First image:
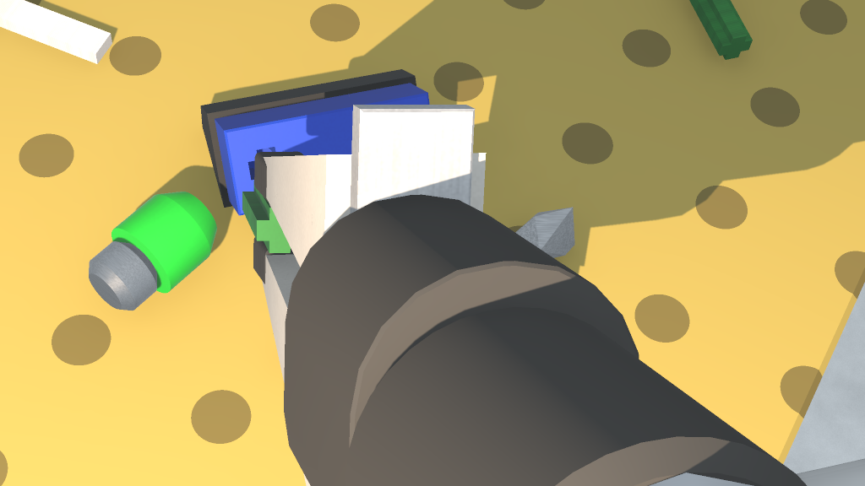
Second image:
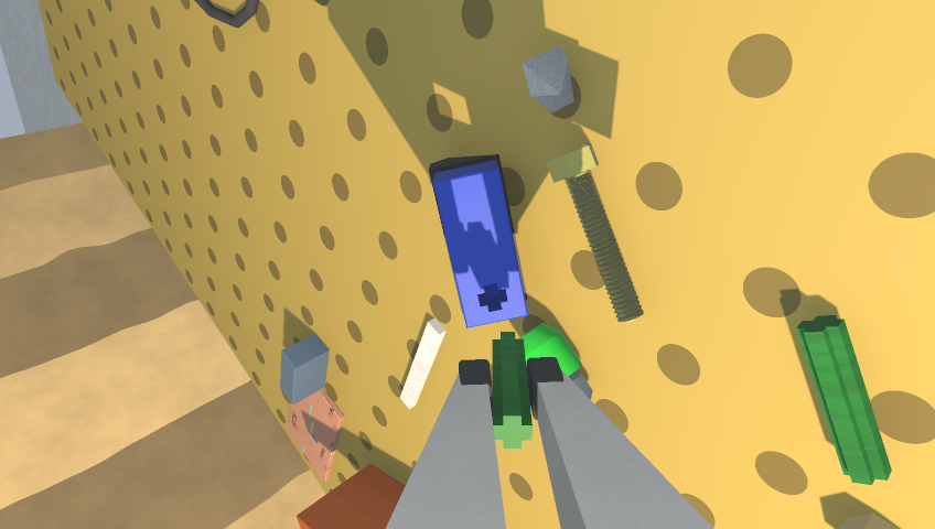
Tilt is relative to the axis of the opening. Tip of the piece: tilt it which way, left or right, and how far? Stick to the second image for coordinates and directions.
4° to the left

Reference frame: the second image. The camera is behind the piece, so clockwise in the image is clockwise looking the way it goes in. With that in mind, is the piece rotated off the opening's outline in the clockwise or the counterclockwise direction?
It's rotated off in the clockwise direction.

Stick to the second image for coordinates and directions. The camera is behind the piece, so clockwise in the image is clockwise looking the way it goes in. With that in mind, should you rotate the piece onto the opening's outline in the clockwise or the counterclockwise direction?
Rotate it in the counterclockwise direction.

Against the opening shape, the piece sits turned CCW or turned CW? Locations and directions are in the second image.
CW

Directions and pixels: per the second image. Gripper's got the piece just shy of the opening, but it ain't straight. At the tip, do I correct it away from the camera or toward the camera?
Away

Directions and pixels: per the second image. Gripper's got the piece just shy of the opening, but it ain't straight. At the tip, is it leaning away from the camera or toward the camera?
Toward

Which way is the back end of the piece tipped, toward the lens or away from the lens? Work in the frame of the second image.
Away from the lens

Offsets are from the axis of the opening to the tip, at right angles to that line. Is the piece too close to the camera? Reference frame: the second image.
No.

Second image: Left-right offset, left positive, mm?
-2.2 mm
